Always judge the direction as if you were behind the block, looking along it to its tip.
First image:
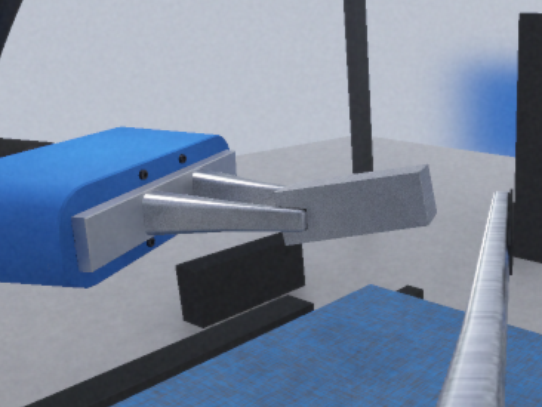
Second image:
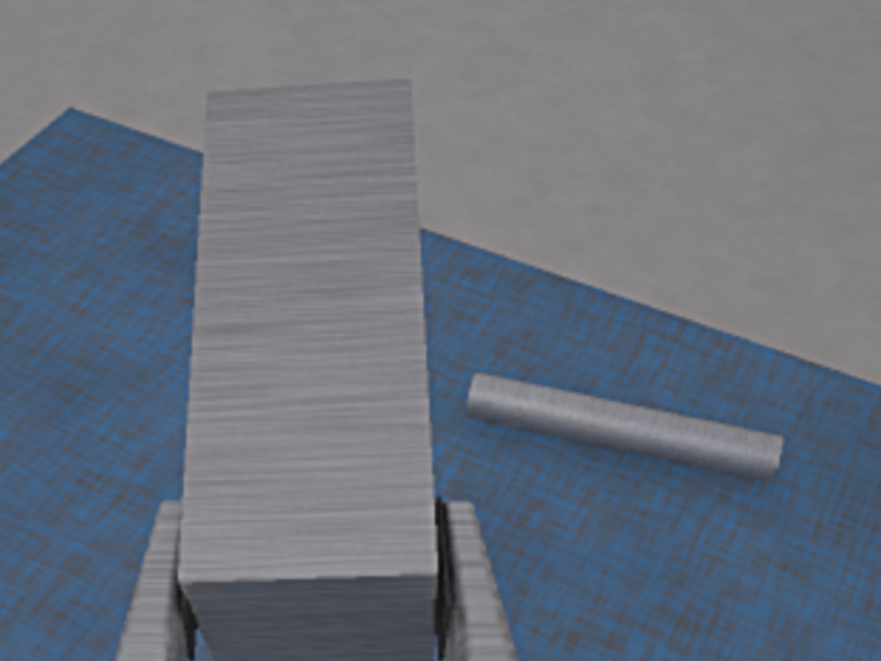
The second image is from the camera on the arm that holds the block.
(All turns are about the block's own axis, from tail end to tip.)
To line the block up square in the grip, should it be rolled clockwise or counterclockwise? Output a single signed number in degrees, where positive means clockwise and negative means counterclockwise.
+4.5
